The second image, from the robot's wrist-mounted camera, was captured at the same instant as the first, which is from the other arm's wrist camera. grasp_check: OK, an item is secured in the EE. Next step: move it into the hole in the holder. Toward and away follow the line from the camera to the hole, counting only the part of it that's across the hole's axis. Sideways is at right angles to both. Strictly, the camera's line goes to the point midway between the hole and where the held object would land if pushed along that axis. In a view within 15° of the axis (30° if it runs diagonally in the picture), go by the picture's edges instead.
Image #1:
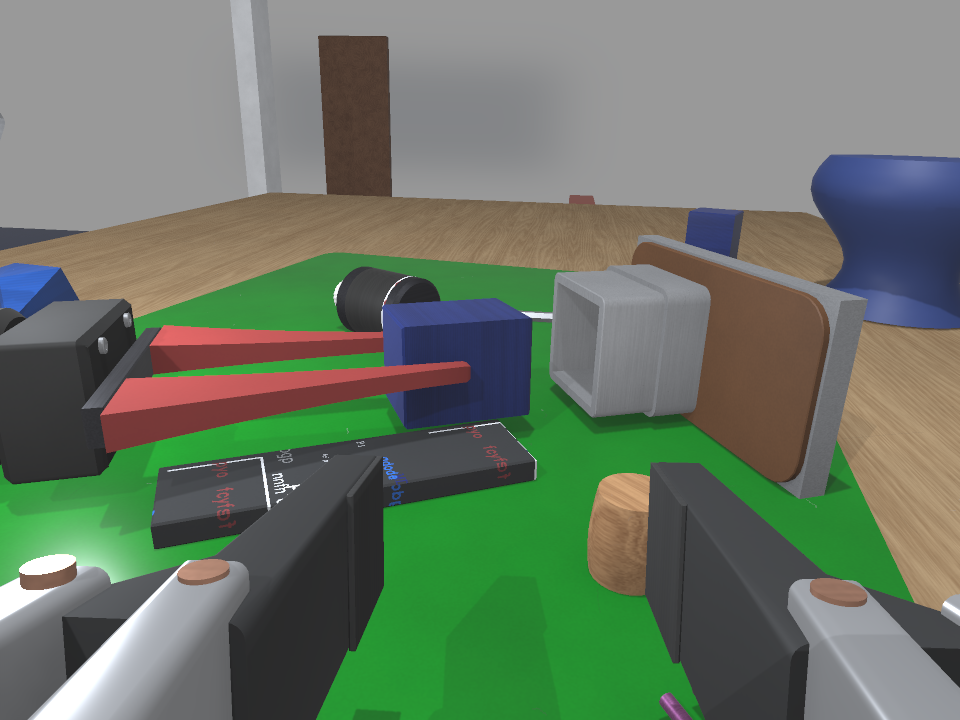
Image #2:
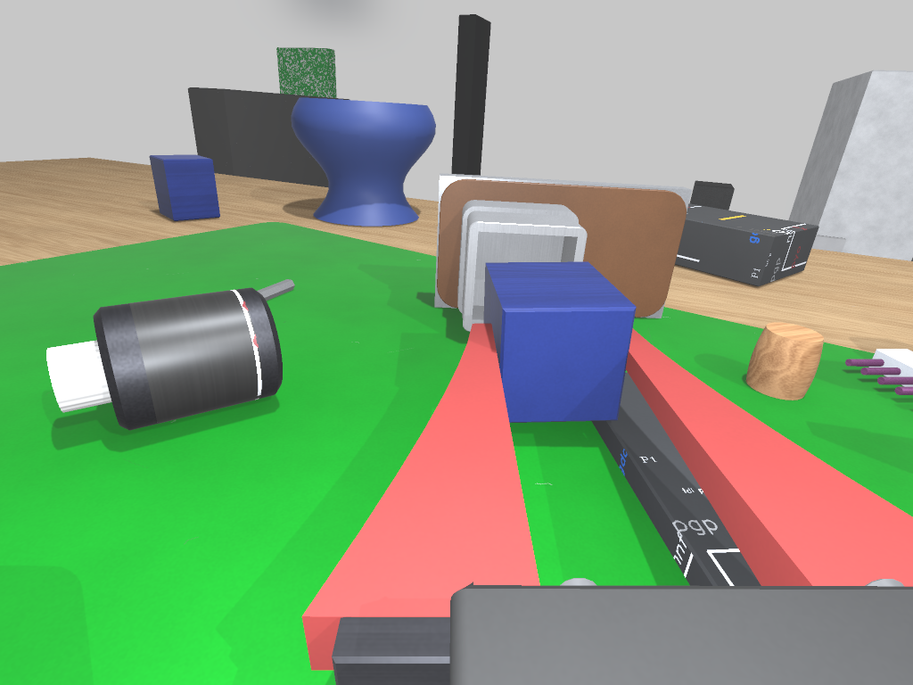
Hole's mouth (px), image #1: (573, 342)
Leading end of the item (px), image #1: (513, 353)
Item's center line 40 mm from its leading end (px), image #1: (412, 362)
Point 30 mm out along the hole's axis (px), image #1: (502, 347)
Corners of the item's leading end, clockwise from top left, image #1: (498, 300), (532, 319), (529, 411), (497, 382)
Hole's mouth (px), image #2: (522, 282)
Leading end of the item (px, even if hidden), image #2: (533, 310)
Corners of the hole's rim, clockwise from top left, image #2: (478, 231), (577, 236), (563, 328), (471, 324)
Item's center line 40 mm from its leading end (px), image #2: (558, 357)
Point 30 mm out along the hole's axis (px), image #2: (532, 307)
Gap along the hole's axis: 26 mm
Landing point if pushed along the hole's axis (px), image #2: (524, 288)
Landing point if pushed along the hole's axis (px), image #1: (574, 349)
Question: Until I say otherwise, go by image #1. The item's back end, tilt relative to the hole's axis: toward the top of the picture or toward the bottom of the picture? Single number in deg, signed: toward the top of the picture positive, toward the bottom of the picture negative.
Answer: -1
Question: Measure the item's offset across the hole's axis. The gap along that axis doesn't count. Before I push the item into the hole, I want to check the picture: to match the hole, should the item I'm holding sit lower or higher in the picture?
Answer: higher
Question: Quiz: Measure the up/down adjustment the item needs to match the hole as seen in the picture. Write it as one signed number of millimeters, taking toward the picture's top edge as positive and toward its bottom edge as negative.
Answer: +3 mm
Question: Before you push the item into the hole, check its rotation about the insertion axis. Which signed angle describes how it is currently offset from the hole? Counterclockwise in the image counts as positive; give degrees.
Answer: +3°
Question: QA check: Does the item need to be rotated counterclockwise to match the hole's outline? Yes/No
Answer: No
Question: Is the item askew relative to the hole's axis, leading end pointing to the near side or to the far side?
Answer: Far side
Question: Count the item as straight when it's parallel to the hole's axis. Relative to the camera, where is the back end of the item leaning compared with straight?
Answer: Toward the camera
